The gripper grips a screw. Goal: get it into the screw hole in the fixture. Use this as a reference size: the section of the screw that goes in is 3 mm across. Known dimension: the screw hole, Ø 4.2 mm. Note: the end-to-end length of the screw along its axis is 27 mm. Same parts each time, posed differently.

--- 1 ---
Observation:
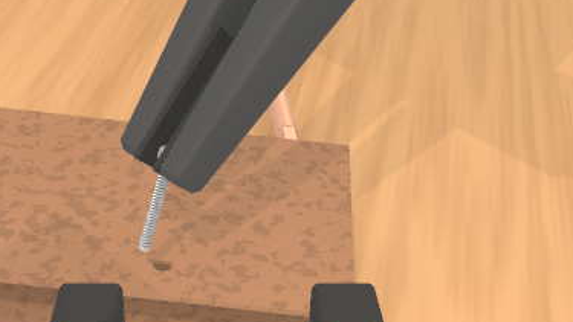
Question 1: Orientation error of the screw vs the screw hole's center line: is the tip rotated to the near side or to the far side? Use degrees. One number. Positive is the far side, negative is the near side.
-13
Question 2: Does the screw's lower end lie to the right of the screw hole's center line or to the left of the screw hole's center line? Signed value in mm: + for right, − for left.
-4.8
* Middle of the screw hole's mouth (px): [162, 263]
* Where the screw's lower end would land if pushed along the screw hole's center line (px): [143, 275]

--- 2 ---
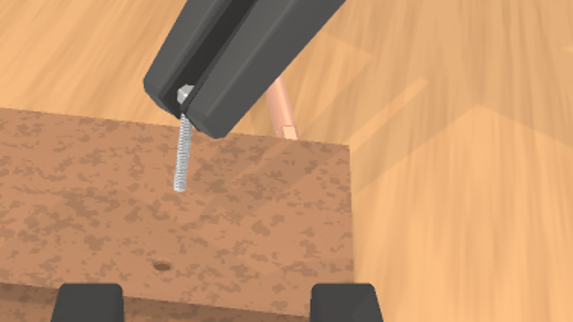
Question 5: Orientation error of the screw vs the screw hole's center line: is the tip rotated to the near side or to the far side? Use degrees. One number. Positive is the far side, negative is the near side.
-2
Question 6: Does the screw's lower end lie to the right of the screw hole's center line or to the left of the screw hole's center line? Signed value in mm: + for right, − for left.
3.1
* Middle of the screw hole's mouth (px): [162, 263]
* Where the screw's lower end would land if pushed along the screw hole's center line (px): [175, 259]

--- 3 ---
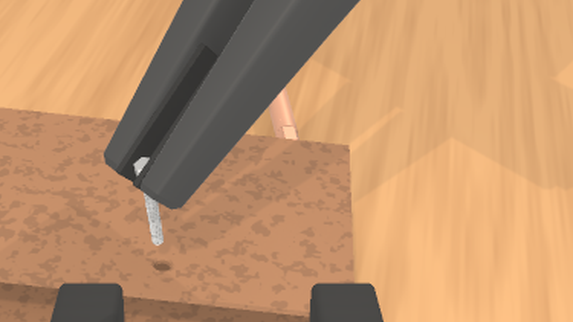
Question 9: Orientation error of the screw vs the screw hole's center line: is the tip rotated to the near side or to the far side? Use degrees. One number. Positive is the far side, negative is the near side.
8
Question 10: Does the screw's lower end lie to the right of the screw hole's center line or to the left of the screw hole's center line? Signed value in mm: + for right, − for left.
-1.4
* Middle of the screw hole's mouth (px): [162, 263]
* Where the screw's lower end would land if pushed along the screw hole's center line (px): [157, 259]

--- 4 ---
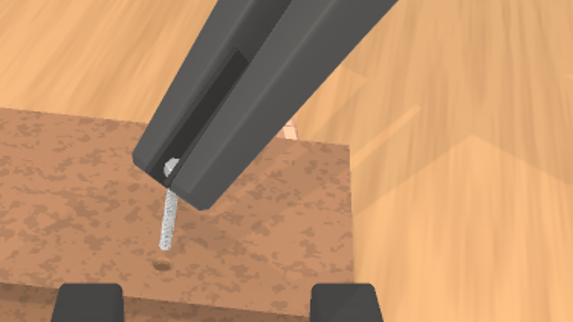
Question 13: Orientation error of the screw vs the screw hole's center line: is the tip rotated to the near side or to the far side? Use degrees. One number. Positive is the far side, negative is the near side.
4
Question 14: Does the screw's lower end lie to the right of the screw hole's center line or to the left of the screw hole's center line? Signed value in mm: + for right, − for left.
0.4
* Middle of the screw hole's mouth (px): [162, 263]
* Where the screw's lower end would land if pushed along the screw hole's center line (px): [164, 262]

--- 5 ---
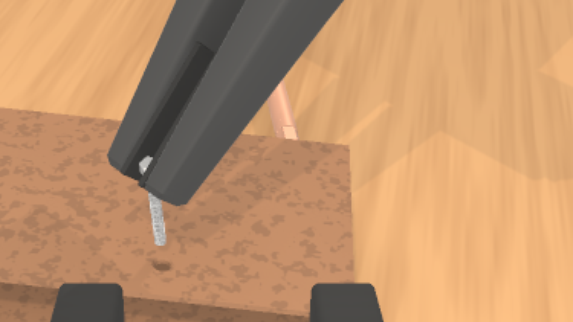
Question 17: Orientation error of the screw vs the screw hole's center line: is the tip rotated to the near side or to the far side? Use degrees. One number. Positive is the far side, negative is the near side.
6
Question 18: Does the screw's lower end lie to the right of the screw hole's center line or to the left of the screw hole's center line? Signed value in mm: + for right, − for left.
-0.8
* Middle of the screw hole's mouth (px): [162, 263]
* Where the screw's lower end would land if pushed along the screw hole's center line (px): [160, 252]
